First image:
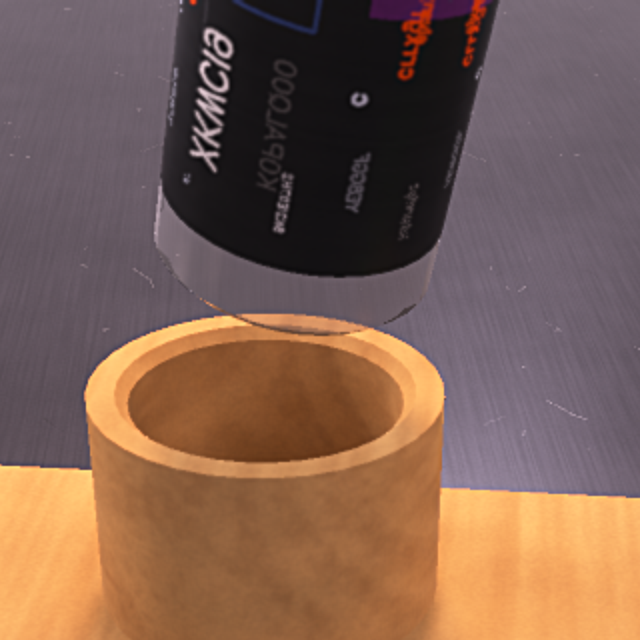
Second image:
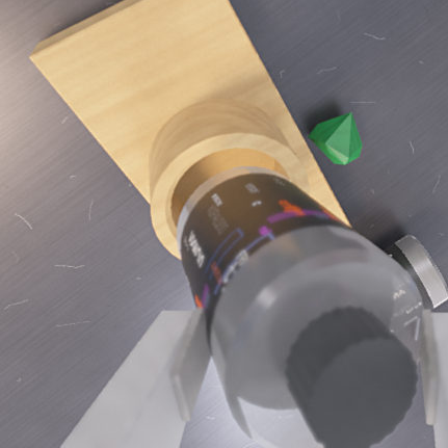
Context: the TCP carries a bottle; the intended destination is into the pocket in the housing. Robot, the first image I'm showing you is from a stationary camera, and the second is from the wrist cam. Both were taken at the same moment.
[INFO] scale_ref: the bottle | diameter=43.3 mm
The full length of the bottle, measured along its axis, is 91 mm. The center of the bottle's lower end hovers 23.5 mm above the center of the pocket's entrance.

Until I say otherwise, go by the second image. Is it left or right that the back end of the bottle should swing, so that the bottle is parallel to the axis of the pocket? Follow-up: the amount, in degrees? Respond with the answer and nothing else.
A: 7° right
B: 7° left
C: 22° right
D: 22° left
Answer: B
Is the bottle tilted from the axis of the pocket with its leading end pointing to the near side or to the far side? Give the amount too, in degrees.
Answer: 12° to the far side
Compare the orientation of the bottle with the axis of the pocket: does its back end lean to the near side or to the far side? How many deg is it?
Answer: 12° to the near side
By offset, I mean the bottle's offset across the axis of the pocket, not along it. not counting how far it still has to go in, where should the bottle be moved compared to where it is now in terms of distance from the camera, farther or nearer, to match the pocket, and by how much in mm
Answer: farther, 5.1 mm
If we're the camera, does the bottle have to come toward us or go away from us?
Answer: away from us
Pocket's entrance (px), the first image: (266, 388)
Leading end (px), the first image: (292, 260)
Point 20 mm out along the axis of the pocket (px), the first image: (263, 275)
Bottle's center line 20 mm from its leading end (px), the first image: (312, 147)
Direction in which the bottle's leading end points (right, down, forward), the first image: [-0.21, 0.72, 0.66]
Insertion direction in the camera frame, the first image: [-0.04, 0.84, 0.54]
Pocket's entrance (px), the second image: (235, 204)
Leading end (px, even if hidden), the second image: (244, 227)
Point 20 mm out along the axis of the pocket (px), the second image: (244, 234)
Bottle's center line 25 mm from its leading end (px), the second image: (264, 255)
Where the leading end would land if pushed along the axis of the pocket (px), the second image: (232, 193)
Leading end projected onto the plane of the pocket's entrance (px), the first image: (294, 394)
